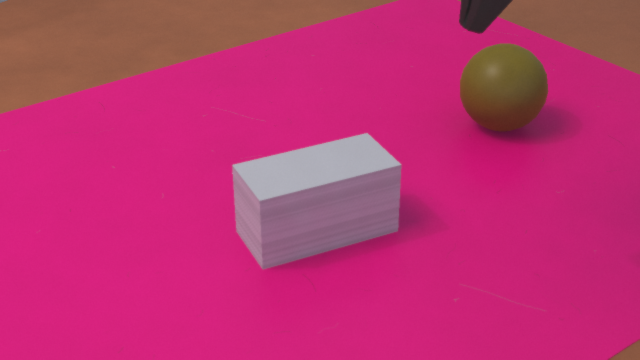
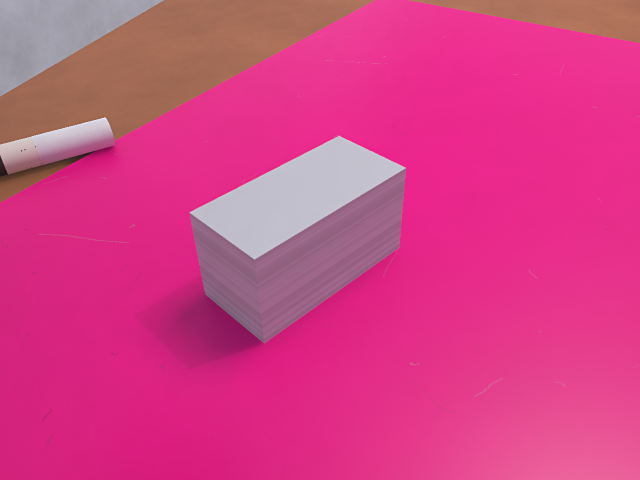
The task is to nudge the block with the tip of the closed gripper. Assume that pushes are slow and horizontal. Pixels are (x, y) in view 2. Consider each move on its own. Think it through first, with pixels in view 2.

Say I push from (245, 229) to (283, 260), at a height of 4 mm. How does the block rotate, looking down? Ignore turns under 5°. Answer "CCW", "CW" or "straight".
Center of mass: (304, 231)
Looking along the push, its line passes 6 mm right of the center of mass.
Pushing on the right turns it counterclockwise.
Answer: CCW

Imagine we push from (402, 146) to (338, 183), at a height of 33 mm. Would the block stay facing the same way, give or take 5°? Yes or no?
Center of mass: (304, 231)
Looking along the push, its line passes 2 mm right of the center of mass.
That leaves almost no lever to turn it.
Answer: Yes

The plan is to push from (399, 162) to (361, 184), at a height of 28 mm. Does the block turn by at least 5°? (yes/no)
Center of mass: (304, 231)
The line of the push goes through the center of mass.
That leaves almost no lever to turn it.
Answer: no
